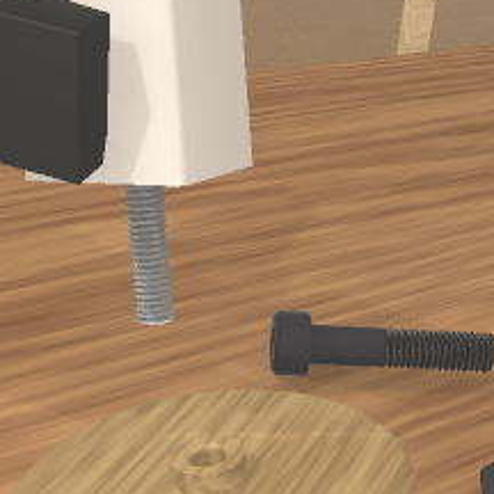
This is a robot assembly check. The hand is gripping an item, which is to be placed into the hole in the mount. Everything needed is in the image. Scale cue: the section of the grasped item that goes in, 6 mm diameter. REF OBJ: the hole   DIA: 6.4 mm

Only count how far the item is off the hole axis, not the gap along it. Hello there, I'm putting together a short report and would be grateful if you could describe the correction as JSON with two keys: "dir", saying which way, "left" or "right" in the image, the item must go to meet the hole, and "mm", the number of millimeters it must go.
{"dir": "right", "mm": 4.8}

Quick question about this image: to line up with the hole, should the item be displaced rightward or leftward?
It should be displaced rightward.

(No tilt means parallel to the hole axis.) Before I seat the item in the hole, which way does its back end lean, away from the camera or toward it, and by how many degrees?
Away from the camera, by 8 degrees.

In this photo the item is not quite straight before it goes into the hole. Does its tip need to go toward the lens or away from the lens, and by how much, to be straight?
Away from the lens, 8°

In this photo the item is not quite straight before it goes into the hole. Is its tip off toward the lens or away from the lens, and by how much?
Toward the lens, 8°

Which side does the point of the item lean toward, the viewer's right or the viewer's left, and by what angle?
The viewer's left, 5°

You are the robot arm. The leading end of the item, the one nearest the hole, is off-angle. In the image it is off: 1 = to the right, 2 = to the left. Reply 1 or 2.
2

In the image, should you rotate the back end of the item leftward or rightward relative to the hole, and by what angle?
Leftward, 5°

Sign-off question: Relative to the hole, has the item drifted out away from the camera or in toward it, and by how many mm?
Out away from the camera, 4.3 mm
